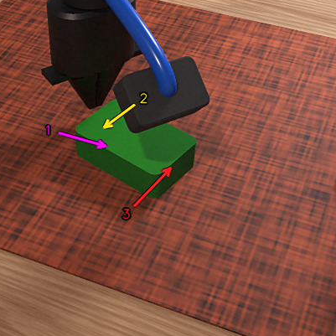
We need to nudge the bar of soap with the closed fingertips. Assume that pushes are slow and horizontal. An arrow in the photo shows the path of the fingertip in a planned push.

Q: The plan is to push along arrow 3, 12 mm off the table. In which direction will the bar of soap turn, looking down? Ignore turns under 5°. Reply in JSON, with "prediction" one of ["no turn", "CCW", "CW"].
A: {"prediction": "CCW"}
